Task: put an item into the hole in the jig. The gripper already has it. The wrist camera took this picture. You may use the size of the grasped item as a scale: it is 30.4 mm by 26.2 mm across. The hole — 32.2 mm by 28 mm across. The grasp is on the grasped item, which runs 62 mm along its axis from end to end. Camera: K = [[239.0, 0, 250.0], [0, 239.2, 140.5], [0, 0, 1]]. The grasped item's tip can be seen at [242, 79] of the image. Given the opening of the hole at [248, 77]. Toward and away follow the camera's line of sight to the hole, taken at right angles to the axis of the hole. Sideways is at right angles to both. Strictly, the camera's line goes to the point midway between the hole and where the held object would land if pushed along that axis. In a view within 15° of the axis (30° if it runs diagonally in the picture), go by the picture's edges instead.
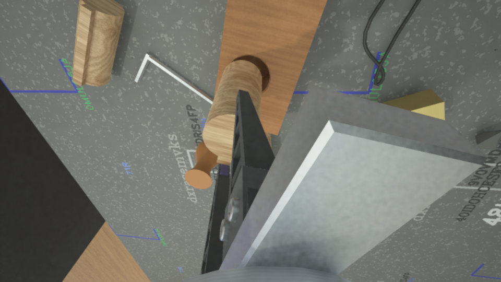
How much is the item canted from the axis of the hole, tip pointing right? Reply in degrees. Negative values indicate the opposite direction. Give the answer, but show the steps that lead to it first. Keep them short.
Tip at [242, 79]
50 mm back along its center line: [233, 123]
If it were straight, that would be at [223, 121]
The difference has a component of 10.1 px right
At about 2.03 px/mm, that's 10.1 / 2.03 = 5.0 mm
Its rear end leans asin(5.0 / 50) = 6° that way, so its tip points left
Final answer: -6

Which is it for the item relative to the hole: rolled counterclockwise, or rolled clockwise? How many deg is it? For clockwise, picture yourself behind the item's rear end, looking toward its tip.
clockwise, 4°

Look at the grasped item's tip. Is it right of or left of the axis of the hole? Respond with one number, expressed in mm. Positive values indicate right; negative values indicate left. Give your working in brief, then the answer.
Tip at [242, 79], hole at [248, 77]
Gap along the axis ≈ 4.2 mm
Pushed straight in, it lands at [243, 77]
Its miss has a component of 5.1 px left
Scale that way ≈ 1.5 px/mm
Offset = 5.1 / 1.5 = 3.4 mm
Final answer: -3.4
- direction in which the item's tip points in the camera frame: [0.05, -0.63, 0.77]
